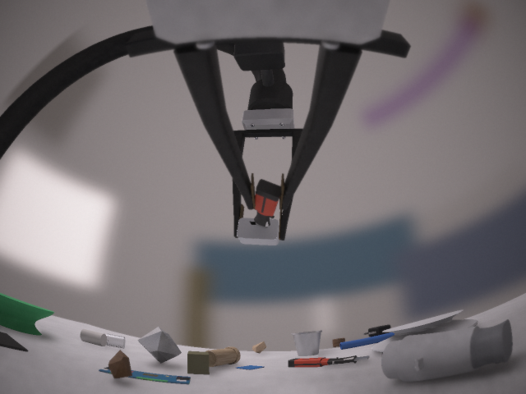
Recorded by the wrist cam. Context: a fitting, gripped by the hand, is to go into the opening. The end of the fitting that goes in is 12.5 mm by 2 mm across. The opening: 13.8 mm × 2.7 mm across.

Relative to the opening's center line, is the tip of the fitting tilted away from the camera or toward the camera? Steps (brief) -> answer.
Tip at [261, 225]
50 mm back along its center line: [265, 205]
If it were straight, that would be at [251, 197]
The difference has a component of 10.9 px toward the camera
At about 1.15 px/mm, that's 10.9 / 1.15 = 9.5 mm
Its back end leans asin(9.5 / 50) = 11° that way, so its tip points away from the camera
So: Away

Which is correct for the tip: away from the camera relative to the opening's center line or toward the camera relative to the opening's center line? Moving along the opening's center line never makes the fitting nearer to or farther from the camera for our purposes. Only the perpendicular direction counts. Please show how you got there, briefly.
Tip at [261, 225], opening at [257, 223]
Gap along the axis ≈ 1.9 mm
Pushed straight in, it lands at [261, 226]
Its miss has a component of 4.7 px toward the camera
Scale that way ≈ 0.95 px/mm
Offset = 4.7 / 0.95 = 4.9 mm
So: Toward

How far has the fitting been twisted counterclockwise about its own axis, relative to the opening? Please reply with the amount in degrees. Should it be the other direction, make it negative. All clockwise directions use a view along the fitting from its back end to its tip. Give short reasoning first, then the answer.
Across its tip, its midline runs from [255, 223] to [266, 228]
Matched to the opening, that would run from [255, 225] to [267, 226]
So it's rolled about 16° clockwise
So: -16

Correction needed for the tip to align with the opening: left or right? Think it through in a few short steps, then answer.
Tip at [261, 225], opening at [257, 223]
Gap along the axis ≈ 1.9 mm
Pushed straight in, it lands at [261, 226]
Its miss has a component of 3.0 px right
Scale that way ≈ 1.07 px/mm
Offset = 3.0 / 1.07 = 2.8 mm
So: Left

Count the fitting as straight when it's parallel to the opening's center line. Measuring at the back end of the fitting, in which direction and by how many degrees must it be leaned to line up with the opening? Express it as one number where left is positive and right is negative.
+9°

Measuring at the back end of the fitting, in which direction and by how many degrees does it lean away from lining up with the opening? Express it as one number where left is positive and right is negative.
-9°
